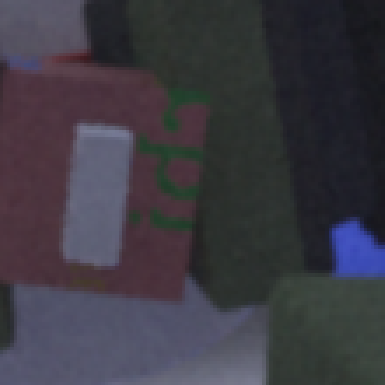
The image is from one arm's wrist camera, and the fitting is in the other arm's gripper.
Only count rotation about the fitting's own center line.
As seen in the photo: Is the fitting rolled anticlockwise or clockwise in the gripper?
clockwise

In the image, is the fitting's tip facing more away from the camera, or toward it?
toward

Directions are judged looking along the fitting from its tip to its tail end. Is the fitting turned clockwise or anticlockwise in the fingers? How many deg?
clockwise, 17°
